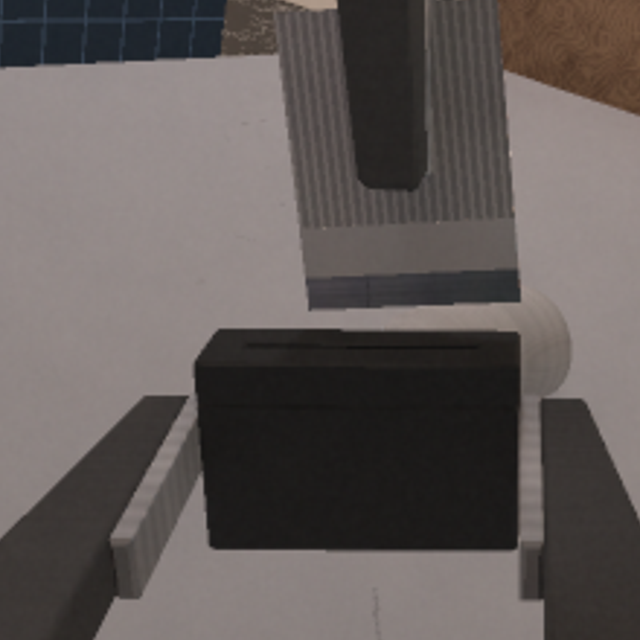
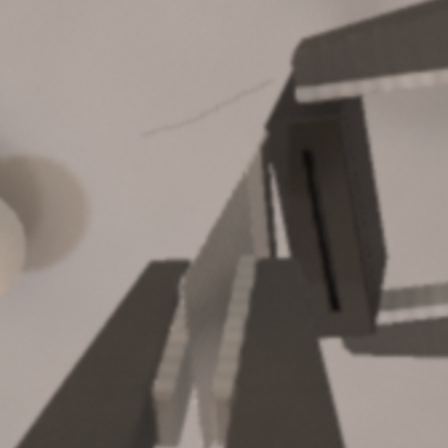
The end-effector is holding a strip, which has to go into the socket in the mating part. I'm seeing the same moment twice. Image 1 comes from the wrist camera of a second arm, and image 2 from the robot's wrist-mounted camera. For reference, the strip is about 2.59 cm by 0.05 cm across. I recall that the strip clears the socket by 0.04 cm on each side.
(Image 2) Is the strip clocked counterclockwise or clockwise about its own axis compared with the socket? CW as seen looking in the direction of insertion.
clockwise
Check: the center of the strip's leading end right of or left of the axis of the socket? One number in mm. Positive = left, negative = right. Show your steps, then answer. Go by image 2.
Leading end at [272, 213], socket at [321, 234]
Gap along the axis ≈ 2.8 mm
Pushed straight in, it lands at [276, 204]
Its miss has a component of 52.5 px left
Scale that way ≈ 6.85 px/mm
Offset = 52.5 / 6.85 = 7.7 mm
Final answer: +7.7
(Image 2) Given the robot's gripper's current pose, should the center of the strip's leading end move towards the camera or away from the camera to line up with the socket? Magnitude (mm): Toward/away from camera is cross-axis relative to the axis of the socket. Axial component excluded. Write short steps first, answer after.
Image 2: leading end at [272, 213], socket at [321, 234]
Image 1: leading end at [414, 305], socket at [362, 345]
Let g be the gap along the axis, d the offset away from image 2's camera, and s the offset to the right in image 2
s ≈ -7.7 mm
In image 2 it looks -0.9 mm out along the axis: 0.49 g + 0.87 d + 0.04 s = -0.9
In image 1 it looks 4.4 mm out along the axis: 0.93 g + 0.21 d - 0.3 s = 4.4
Solving: g = 2.8 mm, d = -2.2 mm
Final answer: 2.2 mm away
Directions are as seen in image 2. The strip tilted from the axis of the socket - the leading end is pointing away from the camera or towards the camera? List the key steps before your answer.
If it were straight, the strip would be seen about 29° from end-on
It's seen about 36° from end-on
Its rear end leans 36 - 29 = 7° away from the camera, so its leading end points towards the camera
Final answer: towards
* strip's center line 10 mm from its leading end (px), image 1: [405, 223]
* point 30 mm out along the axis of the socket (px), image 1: [353, 83]
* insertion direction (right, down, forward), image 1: [-0.01, 0.95, 0.32]
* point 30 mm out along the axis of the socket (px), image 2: [286, 352]
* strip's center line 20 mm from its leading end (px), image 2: [231, 298]
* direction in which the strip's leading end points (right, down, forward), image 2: [0.17, -0.48, 0.86]
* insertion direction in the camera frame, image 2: [0.09, -0.39, 0.92]
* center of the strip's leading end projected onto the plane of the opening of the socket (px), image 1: [414, 327]
